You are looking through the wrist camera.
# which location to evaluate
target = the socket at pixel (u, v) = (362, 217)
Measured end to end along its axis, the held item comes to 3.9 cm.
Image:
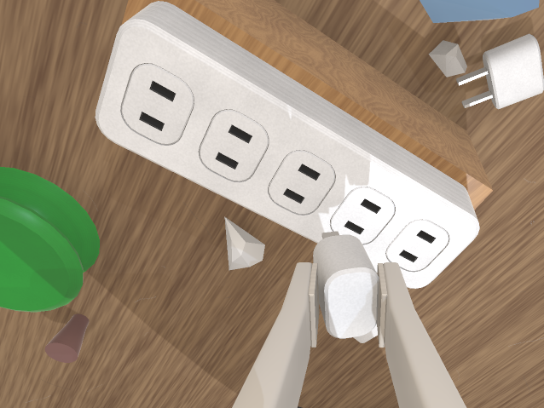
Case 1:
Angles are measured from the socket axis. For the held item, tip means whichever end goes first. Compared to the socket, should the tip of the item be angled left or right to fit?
Right.

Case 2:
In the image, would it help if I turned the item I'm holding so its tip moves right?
Yes

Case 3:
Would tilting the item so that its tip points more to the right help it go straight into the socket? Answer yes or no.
yes

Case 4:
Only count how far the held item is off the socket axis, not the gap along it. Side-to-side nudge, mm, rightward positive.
13.1 mm

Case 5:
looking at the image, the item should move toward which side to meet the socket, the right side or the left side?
the right side

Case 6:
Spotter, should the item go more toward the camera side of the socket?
Yes

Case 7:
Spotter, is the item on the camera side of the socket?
No

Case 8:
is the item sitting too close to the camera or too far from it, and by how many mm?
too far from the camera, 0.9 mm

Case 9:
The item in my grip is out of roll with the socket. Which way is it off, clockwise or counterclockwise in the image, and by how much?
Counterclockwise, by 32.1°.

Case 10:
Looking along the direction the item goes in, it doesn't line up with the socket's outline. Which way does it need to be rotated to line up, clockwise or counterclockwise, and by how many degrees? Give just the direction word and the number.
clockwise 32.1

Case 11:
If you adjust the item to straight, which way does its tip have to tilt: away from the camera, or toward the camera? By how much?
Toward the camera, 7.2 degrees

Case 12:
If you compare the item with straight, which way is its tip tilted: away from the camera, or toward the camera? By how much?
Away from the camera, 7.2 degrees

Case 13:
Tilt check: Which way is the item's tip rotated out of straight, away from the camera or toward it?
The tip is rotated 7.2° away from the camera.
